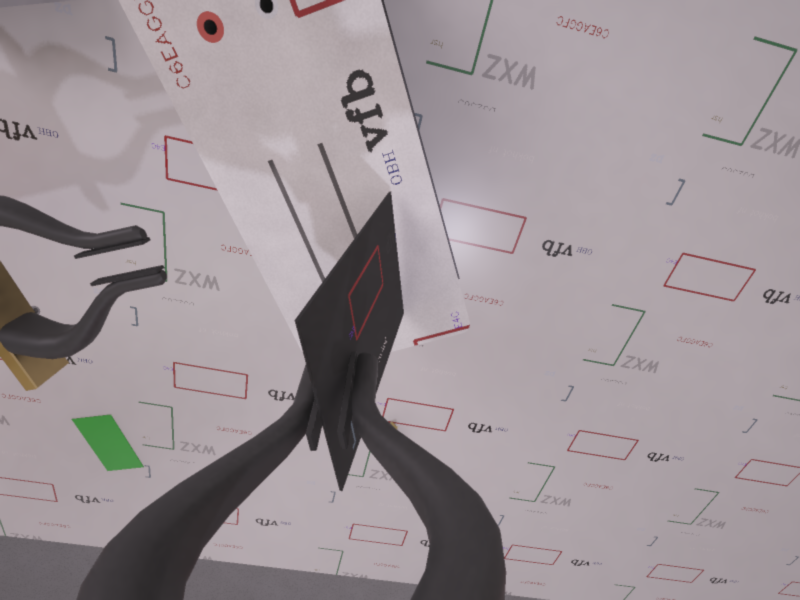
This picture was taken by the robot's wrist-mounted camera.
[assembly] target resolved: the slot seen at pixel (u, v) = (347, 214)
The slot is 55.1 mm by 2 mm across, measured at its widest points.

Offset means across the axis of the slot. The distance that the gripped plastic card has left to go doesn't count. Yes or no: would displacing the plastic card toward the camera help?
Yes
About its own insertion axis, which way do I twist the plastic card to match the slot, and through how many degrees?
Counterclockwise, through 12 degrees.
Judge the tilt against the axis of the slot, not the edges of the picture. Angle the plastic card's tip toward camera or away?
away
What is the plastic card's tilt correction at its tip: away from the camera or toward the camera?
The tip needs 5° away from the camera.
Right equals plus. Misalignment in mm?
22 mm
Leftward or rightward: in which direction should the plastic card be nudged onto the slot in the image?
Leftward
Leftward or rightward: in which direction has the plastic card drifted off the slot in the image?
Rightward
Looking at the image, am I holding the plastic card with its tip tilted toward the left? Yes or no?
No
